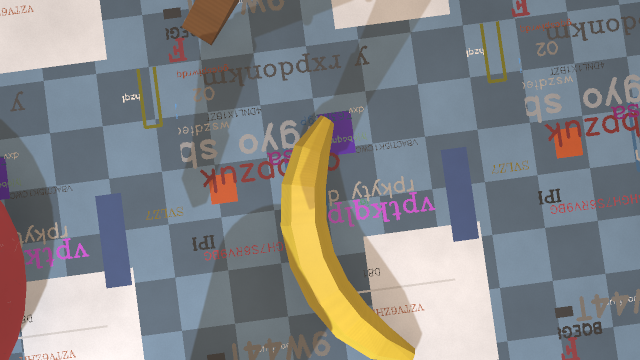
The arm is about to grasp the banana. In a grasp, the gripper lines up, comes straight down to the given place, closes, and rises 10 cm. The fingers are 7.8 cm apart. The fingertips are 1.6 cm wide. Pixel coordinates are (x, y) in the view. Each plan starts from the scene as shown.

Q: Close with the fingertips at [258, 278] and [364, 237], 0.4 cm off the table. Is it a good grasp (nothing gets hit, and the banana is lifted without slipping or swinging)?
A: Yes.

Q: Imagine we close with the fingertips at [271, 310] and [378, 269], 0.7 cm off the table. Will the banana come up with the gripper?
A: Yes.
